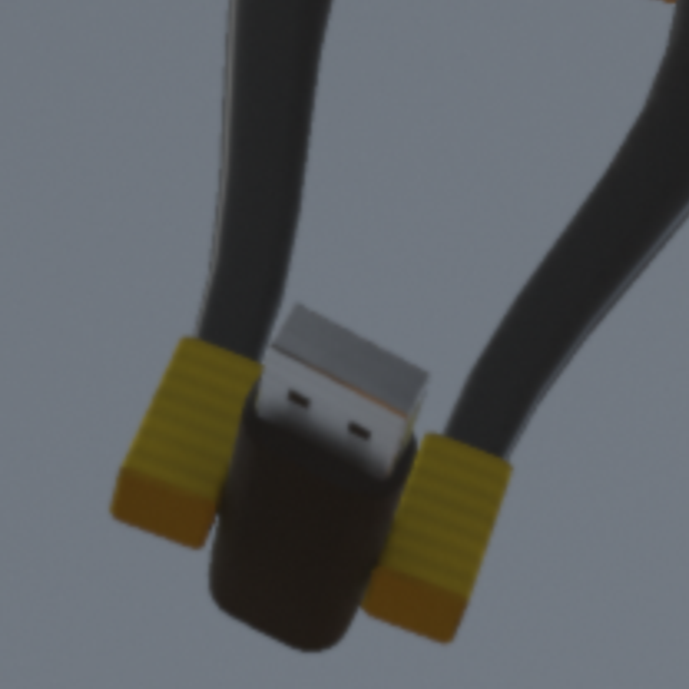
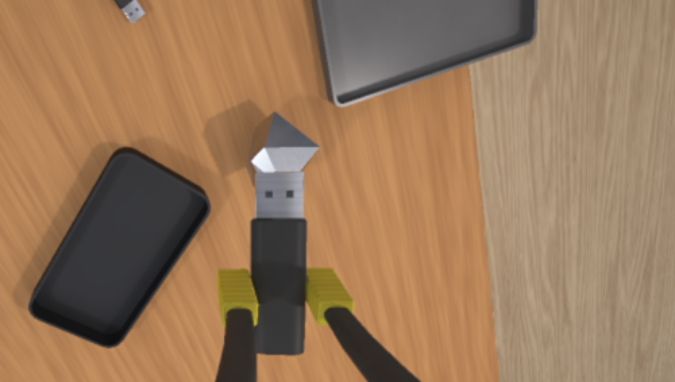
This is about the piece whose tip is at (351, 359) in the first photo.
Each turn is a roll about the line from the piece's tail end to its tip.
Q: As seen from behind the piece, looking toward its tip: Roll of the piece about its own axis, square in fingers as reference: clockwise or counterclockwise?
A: counterclockwise
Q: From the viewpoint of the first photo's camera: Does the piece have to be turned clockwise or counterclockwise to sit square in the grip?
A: counterclockwise
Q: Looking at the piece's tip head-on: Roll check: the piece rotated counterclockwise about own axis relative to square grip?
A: no
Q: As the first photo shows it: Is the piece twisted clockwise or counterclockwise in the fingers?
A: clockwise
